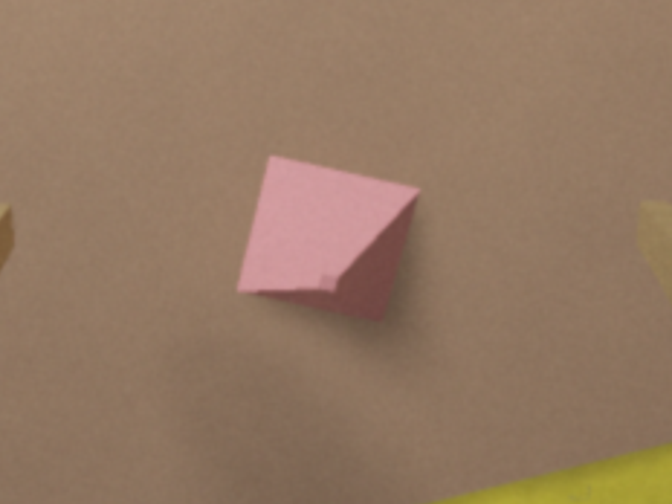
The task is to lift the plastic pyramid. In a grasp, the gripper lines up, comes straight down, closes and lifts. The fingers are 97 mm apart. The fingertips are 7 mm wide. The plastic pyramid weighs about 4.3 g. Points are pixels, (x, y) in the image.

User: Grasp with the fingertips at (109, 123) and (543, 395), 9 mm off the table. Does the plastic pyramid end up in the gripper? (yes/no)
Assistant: no
